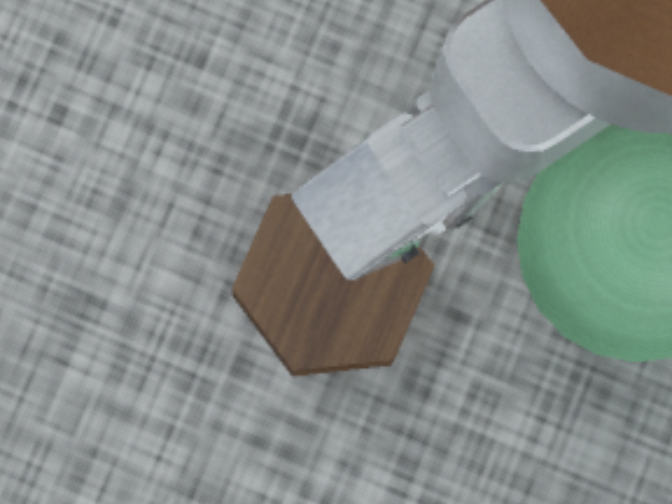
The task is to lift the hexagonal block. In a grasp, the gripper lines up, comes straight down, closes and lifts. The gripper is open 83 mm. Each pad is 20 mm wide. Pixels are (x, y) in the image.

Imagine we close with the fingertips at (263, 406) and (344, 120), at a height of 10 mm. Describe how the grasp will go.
It's held firmly, and lifts cleanly.
